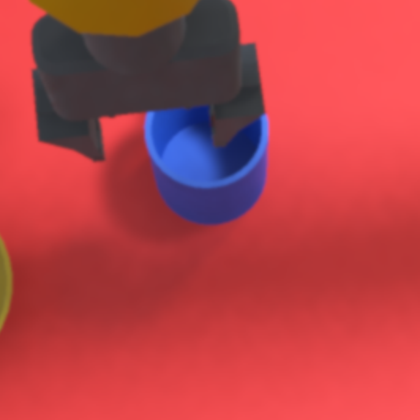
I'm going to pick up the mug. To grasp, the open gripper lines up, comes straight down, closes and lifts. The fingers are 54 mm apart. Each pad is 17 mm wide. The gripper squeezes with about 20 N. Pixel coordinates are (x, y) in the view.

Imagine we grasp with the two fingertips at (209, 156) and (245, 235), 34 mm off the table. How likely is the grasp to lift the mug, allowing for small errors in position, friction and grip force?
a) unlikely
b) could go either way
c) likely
c
